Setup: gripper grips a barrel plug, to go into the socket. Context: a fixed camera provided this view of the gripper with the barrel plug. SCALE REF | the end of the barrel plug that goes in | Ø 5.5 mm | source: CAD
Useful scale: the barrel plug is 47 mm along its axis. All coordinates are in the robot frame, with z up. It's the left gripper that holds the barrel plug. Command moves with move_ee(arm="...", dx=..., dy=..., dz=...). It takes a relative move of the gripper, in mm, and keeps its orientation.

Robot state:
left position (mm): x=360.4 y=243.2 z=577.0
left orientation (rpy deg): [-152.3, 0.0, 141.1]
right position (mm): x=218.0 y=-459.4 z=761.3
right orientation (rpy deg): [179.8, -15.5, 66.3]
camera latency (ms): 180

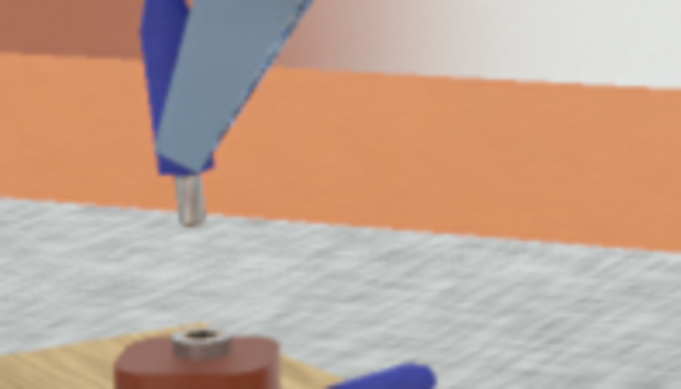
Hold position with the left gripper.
move_ee(arm="left", dx=0.0, dy=0.0, dz=0.0)
